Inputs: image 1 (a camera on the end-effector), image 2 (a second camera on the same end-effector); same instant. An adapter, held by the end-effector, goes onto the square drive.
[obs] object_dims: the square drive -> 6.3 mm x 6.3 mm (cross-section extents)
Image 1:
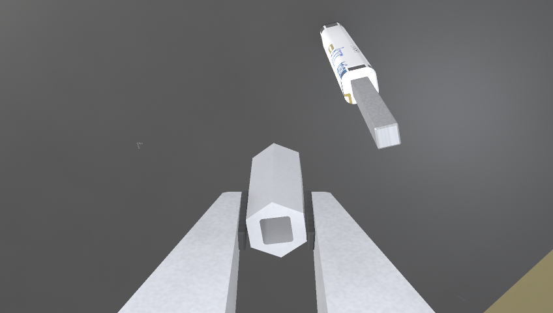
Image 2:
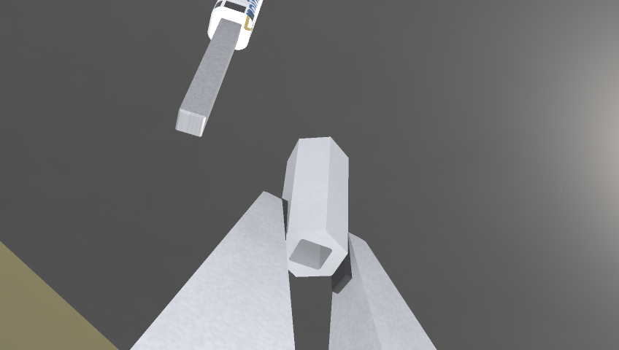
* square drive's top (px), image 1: [388, 136]
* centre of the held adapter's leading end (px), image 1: [277, 166]
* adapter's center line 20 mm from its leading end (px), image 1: [276, 204]
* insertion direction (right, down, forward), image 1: [0.00, -0.40, 0.91]
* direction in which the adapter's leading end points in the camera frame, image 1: [0.01, -0.43, 0.90]
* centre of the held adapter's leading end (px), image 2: [317, 158]
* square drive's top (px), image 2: [189, 124]
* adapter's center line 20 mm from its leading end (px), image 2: [313, 216]
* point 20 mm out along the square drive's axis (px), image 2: [166, 180]
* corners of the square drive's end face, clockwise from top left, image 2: [180, 111], [203, 118], [199, 136], [176, 129]
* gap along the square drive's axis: 0.000 m
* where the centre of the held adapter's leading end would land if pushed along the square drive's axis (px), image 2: [317, 157]
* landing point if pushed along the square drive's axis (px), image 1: [277, 166]
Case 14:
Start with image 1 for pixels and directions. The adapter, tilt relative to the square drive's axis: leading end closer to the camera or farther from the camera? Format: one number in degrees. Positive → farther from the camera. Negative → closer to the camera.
-2
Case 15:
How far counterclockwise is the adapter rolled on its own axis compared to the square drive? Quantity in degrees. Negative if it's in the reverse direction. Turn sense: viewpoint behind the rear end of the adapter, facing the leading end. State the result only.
-6
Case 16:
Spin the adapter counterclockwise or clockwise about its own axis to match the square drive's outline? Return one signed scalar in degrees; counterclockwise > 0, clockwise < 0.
6
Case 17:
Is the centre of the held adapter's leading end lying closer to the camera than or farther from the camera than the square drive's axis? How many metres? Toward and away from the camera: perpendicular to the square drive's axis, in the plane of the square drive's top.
0.000 m
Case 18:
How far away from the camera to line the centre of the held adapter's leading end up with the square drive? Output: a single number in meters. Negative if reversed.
0.000
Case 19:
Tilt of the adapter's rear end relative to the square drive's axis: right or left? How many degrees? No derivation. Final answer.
1 degree left
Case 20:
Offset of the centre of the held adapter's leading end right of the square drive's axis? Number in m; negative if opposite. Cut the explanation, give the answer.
-0.031
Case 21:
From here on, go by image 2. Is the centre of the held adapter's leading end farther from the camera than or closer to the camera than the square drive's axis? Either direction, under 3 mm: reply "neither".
neither
